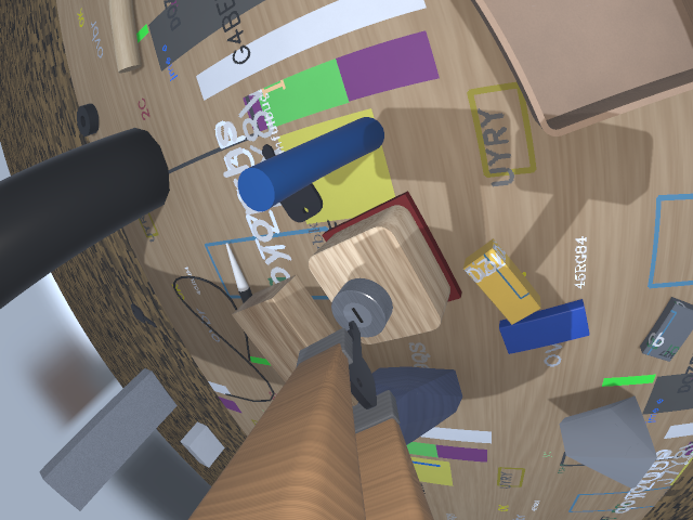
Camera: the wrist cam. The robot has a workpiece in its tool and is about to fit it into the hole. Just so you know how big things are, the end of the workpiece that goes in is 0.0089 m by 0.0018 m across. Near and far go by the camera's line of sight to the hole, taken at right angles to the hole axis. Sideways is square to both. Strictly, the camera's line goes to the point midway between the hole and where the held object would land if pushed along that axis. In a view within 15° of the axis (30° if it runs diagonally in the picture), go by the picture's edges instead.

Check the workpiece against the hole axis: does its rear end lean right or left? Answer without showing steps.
right
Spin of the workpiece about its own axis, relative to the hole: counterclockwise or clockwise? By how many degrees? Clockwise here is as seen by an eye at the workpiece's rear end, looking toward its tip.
0 degrees
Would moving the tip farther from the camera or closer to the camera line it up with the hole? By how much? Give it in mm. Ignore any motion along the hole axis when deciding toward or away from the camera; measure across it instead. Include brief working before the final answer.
Tip at (353, 323), hole at (357, 315)
Gap along the axis ≈ 6.7 mm
Pushed straight in, it lands at (359, 314)
Its miss has a component of 1.1 px closer to the camera
Scale that way ≈ 1.46 px/mm
Offset = 1.1 / 1.46 = 0.8 mm
So: 0.8 mm farther
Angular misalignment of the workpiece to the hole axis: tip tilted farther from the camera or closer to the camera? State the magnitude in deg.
23 degrees farther
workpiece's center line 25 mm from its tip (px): (354, 352)
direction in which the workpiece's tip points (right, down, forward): [0.00, -0.30, 0.95]
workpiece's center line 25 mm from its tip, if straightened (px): (329, 359)
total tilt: 28 degrees
